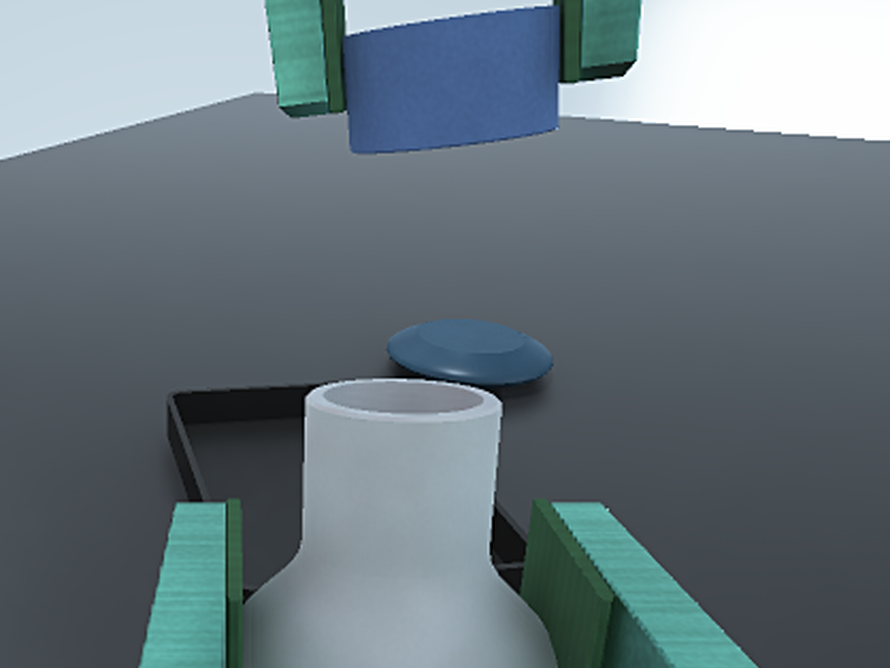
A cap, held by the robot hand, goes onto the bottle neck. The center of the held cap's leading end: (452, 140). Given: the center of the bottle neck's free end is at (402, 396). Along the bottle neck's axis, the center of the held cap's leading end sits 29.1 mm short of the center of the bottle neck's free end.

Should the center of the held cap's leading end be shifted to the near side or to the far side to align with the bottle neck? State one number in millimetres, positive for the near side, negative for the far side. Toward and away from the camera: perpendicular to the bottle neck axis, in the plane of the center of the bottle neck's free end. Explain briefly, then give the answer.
Leading end at (452, 140), bottle neck at (402, 396)
Gap along the axis ≈ 29.1 mm
Pushed straight on, it lands at (438, 355)
Its miss has a component of 41.8 px to the far side
Scale that way ≈ 1.39 px/mm
Offset = 41.8 / 1.39 = 30.1 mm
Answer: 30.1
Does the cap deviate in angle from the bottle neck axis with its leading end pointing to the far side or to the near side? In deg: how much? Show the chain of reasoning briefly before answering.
If it were straight, the cap would be seen about 92° from end-on
It's seen about 87° from end-on
Its rear end leans 92 - 87 = 5° to the near side, so its leading end points to the far side
Answer: 5° to the far side
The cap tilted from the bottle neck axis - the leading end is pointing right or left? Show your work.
Leading end at (452, 140)
10 mm back along its center line: (449, 59)
If it were straight, that would be at (457, 59)
The difference has a component of 8.0 px left
At about 7.79 px/mm, that's 8.0 / 7.79 = 1.0 mm
Its rear end leans asin(1.0 / 10) = 6° that way, so its leading end points right
Answer: Right
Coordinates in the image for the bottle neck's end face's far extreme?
(404, 379)
